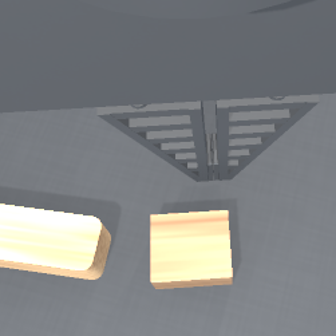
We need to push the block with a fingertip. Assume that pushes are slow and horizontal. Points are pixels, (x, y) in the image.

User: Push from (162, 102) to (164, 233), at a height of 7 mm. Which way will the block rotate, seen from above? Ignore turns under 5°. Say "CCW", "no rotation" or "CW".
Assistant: CCW
